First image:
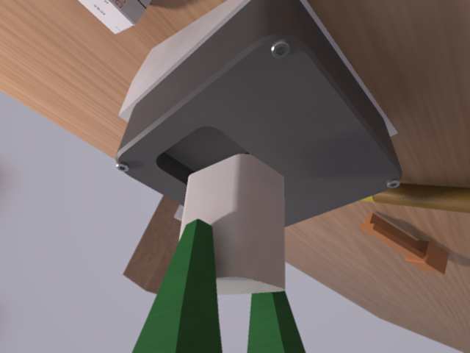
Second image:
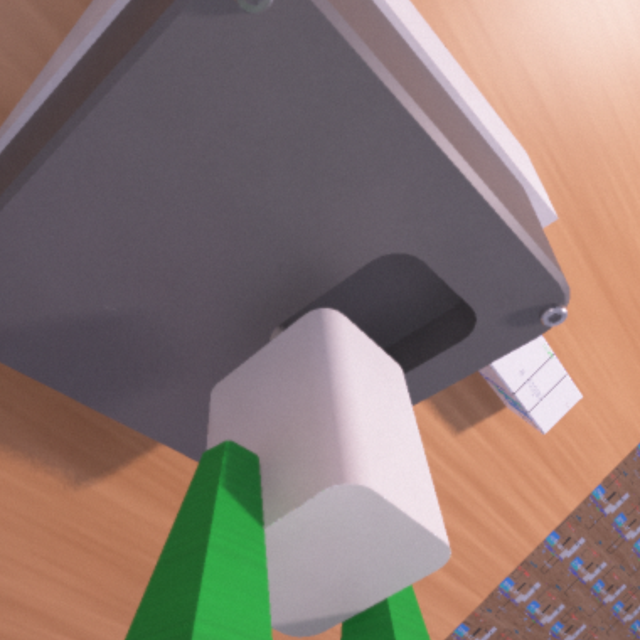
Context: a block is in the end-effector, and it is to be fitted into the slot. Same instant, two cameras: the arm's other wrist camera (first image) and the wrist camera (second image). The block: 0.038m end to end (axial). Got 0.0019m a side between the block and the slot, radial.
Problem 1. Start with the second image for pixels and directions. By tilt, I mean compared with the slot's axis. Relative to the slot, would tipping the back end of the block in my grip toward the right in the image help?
No

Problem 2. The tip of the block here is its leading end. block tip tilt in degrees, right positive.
-2

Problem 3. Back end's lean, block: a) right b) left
a

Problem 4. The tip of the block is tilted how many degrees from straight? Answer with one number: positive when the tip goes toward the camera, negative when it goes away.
-9°

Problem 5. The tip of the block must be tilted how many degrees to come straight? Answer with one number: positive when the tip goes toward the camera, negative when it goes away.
+9°

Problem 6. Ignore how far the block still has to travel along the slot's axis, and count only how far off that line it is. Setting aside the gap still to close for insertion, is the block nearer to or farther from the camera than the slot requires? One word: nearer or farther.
farther

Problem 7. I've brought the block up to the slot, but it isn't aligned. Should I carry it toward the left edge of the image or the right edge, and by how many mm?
The right edge, 13.0 mm

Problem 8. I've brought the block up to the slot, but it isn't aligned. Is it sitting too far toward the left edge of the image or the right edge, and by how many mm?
The left edge, 13.0 mm

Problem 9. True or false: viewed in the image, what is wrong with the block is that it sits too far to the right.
False
